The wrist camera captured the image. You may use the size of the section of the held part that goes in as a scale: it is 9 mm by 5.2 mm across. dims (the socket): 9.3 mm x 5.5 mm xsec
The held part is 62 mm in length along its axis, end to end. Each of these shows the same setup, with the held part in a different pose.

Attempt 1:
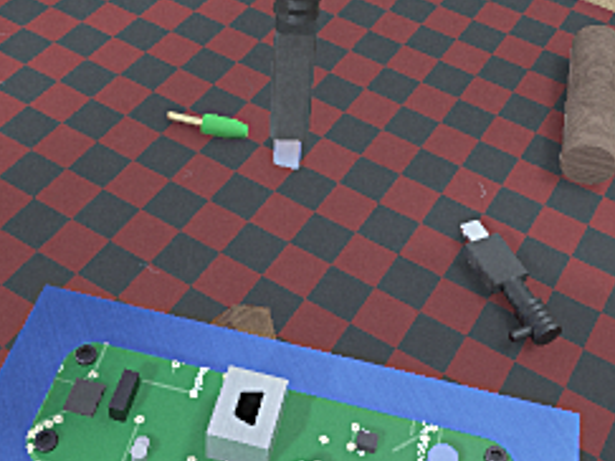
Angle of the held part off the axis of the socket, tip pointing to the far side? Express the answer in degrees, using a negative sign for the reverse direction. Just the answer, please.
-8
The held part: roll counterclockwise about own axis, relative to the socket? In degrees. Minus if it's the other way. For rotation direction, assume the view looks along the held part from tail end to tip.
13
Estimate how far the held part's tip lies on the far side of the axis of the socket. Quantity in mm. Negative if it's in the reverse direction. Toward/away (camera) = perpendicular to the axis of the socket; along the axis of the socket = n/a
21
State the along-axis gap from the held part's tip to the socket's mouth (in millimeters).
63 mm

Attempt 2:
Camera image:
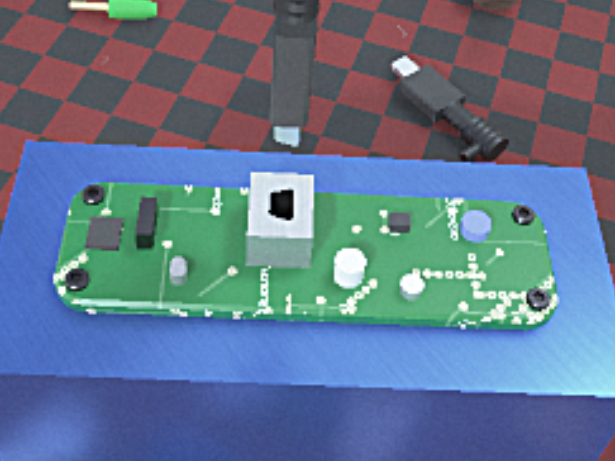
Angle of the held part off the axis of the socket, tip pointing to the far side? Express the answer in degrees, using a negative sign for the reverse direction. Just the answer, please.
0
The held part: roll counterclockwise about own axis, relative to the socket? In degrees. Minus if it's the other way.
0
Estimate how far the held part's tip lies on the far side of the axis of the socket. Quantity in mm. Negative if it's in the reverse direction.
0
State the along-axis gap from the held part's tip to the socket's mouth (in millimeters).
25 mm

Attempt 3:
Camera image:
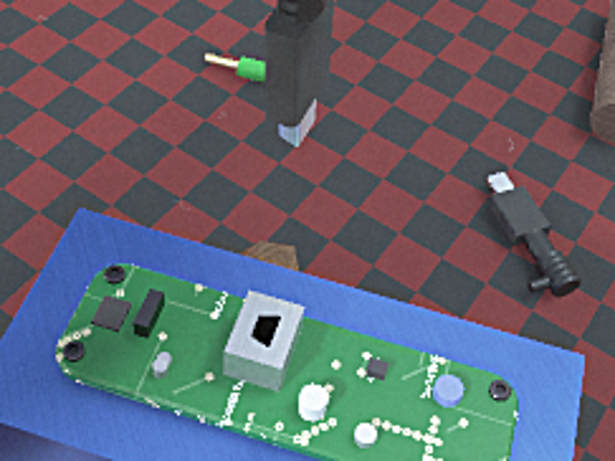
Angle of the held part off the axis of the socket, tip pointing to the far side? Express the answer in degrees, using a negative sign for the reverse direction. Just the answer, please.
1
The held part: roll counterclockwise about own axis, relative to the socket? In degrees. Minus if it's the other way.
-7
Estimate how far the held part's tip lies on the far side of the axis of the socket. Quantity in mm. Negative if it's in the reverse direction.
12
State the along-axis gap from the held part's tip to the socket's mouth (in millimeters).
59 mm

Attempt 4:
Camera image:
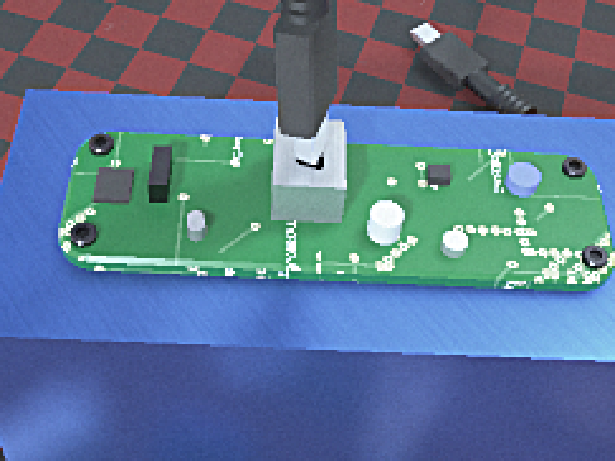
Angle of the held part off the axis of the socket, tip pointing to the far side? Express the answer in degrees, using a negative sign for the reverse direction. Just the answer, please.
-8
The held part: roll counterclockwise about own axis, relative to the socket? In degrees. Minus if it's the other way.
-17
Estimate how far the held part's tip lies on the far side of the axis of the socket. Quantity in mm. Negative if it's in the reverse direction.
0
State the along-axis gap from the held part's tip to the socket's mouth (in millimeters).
1 mm

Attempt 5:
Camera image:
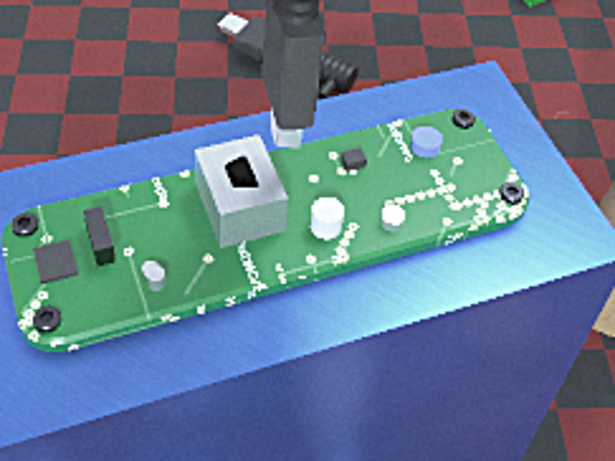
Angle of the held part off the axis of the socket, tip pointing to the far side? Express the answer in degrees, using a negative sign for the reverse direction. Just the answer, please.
-2
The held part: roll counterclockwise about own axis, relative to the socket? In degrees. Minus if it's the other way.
-8
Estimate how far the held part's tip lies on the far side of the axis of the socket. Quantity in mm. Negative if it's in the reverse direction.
4
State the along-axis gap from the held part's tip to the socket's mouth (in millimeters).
8 mm

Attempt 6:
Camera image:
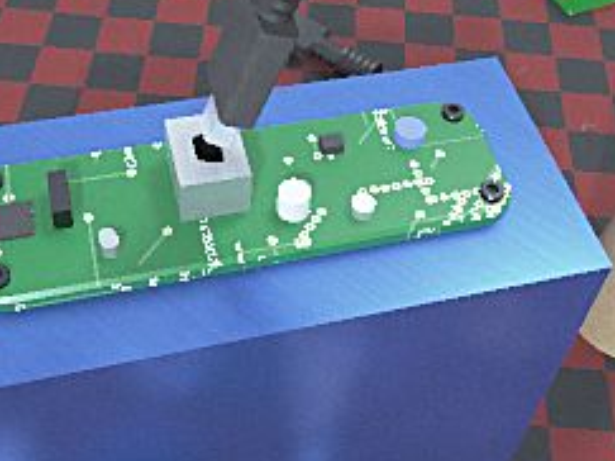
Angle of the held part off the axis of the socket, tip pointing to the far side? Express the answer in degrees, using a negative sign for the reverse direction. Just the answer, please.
-4
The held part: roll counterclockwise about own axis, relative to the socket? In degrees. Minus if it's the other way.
-2
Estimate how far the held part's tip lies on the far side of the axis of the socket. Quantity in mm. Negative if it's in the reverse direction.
1
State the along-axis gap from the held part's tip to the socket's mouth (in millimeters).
4 mm

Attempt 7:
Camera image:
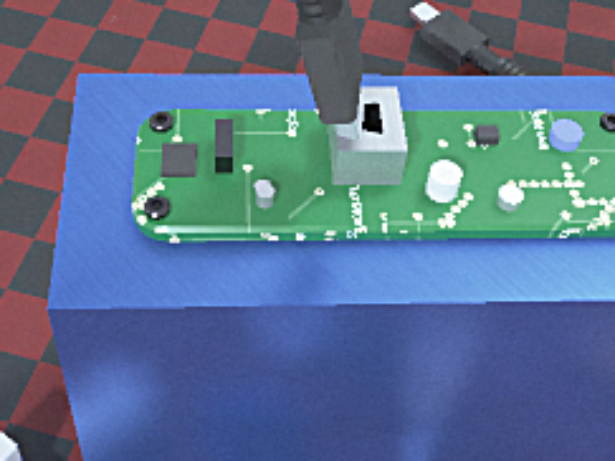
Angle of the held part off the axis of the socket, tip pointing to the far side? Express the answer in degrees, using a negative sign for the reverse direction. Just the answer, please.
4
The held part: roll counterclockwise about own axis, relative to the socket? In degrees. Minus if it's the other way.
-11
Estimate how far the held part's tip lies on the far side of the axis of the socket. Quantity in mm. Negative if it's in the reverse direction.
-5
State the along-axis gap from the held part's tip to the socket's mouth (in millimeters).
2 mm

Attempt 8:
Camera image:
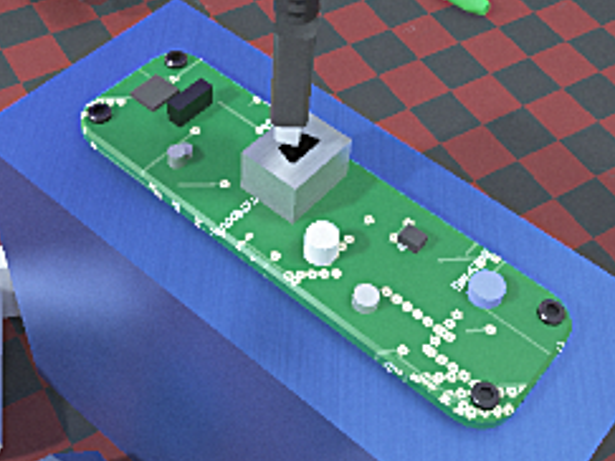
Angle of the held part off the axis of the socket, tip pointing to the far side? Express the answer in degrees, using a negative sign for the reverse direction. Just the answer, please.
0
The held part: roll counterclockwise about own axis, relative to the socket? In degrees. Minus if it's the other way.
40
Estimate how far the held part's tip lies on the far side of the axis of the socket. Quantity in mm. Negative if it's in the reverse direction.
2
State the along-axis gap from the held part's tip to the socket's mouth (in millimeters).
2 mm
